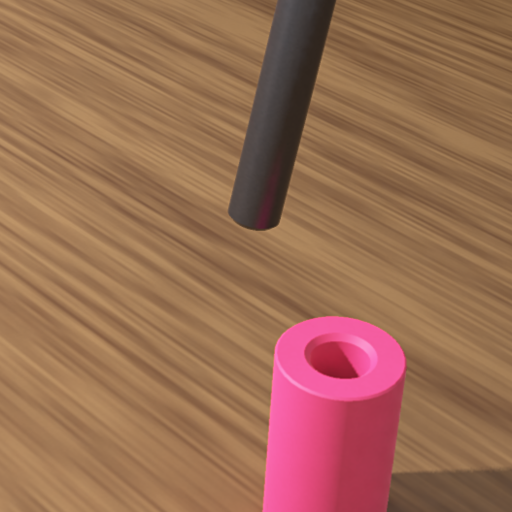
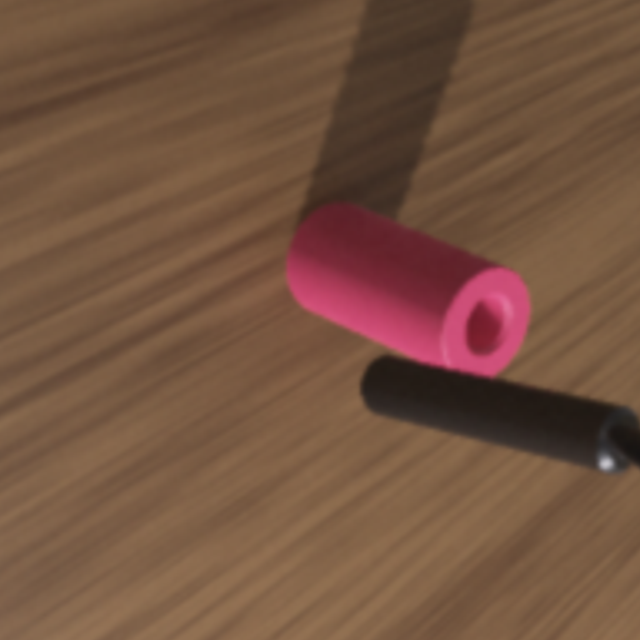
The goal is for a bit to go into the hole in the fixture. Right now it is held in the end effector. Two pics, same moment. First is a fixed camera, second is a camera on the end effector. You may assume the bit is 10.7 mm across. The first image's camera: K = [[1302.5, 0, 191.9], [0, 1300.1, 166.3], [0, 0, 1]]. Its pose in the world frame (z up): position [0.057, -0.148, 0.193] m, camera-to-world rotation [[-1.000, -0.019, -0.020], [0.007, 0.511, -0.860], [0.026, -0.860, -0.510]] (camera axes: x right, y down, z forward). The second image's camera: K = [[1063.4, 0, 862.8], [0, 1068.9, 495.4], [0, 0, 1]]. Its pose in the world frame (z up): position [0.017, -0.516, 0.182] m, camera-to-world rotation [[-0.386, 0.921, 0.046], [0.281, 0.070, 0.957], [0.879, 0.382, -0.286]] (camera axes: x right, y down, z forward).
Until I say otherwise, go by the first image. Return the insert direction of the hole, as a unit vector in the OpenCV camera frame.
[-0.03, 0.86, 0.51]
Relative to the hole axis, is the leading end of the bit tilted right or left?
Left
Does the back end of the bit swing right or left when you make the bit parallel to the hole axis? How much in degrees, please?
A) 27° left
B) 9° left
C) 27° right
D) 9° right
B
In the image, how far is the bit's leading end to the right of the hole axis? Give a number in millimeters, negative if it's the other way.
-18.9
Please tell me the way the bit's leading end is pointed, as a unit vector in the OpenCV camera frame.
[-0.20, 0.89, 0.41]
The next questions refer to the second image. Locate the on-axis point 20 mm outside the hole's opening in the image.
(568, 360)
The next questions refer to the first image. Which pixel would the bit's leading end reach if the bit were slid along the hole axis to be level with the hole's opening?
(250, 256)
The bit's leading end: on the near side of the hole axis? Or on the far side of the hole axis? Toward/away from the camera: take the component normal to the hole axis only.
Far side
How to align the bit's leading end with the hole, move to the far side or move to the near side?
Near side
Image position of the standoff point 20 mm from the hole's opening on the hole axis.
(350, 266)
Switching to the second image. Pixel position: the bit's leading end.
(382, 384)
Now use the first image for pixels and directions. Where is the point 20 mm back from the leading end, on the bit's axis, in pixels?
(274, 130)
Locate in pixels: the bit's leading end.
(252, 220)
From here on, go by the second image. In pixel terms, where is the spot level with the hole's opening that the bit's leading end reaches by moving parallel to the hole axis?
(344, 366)
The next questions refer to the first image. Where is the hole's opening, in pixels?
(340, 355)
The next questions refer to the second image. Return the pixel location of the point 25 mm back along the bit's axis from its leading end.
(493, 410)
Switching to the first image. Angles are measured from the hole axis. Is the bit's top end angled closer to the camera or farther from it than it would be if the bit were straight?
It's angled farther from the camera.
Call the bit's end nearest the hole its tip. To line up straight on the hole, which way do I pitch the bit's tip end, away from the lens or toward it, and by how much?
Away from the lens, 7°
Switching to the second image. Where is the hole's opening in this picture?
(489, 325)
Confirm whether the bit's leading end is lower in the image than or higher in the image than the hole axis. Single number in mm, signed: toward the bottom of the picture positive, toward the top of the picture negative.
18.0
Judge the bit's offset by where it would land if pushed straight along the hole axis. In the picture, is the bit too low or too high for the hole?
It's too low in the picture.
